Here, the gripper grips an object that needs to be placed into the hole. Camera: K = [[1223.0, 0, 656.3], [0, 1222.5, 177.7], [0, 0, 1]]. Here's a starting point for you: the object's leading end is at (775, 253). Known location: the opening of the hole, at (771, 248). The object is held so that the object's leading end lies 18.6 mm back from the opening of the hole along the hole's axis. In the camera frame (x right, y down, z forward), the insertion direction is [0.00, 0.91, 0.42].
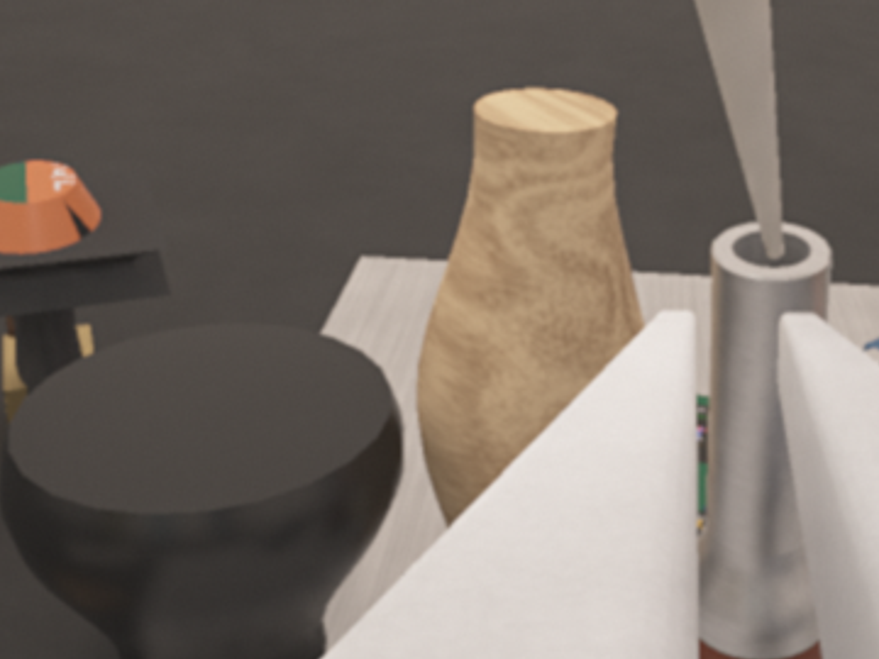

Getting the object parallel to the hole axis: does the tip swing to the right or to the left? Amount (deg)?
Left, 9 degrees

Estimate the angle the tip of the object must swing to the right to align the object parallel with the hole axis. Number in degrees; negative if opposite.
-9

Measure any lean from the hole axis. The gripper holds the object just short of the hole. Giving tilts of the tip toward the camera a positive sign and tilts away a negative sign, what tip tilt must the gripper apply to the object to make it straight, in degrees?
+15°

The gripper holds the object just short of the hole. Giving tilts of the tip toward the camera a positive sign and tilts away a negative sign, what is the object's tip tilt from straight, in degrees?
-15°

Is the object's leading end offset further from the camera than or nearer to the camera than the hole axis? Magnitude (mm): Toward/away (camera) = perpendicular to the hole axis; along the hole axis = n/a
Nearer, 35.7 mm

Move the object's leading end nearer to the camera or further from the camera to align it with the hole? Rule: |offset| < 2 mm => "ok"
Further
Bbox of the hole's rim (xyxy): [731, 230, 811, 268]
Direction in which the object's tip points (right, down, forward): [0.18, 0.77, 0.61]
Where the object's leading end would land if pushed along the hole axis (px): (769, 378)
